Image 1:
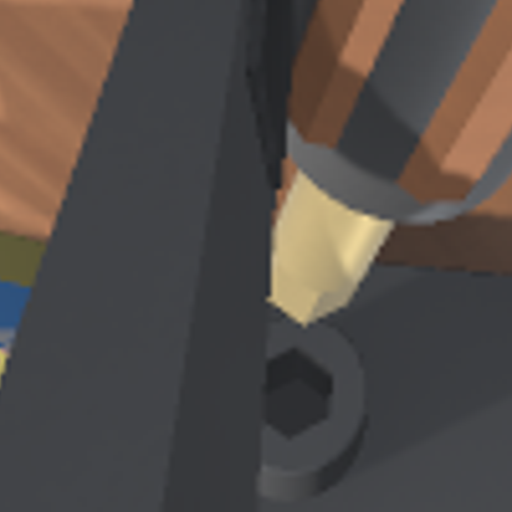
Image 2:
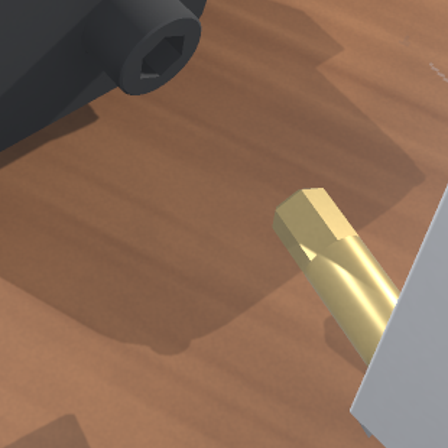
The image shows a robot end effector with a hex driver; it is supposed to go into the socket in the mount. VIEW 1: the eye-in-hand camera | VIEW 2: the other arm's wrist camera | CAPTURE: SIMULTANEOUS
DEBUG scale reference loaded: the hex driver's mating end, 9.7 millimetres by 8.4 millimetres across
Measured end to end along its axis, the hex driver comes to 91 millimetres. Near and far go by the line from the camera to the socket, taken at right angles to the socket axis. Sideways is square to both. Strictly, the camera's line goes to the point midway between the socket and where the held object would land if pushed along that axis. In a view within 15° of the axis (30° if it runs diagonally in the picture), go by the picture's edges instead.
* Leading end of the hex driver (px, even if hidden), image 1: (306, 275)
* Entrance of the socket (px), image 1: (293, 391)
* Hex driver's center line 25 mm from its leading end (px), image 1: (356, 176)
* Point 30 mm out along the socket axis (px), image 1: (294, 293)
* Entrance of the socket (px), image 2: (162, 57)
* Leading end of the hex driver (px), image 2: (295, 204)
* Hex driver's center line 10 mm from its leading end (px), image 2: (333, 257)
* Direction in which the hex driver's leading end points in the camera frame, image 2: [-0.47, -0.66, 0.58]
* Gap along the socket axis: 3.3 cm
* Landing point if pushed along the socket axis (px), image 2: (157, 62)
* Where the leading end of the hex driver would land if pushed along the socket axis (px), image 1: (303, 386)

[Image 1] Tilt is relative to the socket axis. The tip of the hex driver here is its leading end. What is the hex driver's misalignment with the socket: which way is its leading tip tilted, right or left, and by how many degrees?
Left, 10 degrees

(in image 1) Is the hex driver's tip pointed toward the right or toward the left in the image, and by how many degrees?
Toward the left, 10°

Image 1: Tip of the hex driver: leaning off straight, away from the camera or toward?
Away

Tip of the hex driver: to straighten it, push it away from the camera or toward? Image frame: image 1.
Toward

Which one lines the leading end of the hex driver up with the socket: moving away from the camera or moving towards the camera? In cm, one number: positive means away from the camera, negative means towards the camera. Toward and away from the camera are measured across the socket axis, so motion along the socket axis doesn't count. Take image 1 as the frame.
0.0

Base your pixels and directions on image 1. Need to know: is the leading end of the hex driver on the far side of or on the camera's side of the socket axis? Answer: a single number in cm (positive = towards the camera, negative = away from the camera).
0.0
